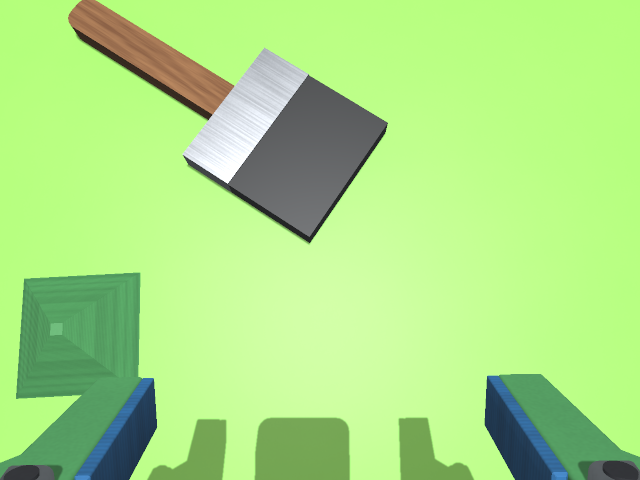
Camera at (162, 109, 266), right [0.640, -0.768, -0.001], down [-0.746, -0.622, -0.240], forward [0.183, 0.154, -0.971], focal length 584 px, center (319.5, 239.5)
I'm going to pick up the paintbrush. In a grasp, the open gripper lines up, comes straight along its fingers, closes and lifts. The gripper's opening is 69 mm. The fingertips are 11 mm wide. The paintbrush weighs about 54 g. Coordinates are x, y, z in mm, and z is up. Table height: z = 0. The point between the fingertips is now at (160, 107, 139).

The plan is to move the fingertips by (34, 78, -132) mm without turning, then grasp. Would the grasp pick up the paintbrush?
No

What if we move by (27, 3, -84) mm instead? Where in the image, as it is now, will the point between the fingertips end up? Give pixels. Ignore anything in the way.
(364, 329)

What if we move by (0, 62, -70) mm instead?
(181, 274)
